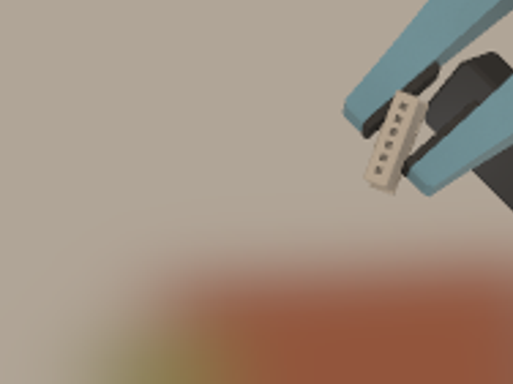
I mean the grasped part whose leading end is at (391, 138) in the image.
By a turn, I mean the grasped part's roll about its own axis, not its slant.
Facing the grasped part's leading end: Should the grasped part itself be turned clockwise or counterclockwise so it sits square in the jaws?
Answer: clockwise

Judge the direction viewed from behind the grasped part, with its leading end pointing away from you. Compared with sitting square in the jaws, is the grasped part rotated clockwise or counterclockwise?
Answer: clockwise
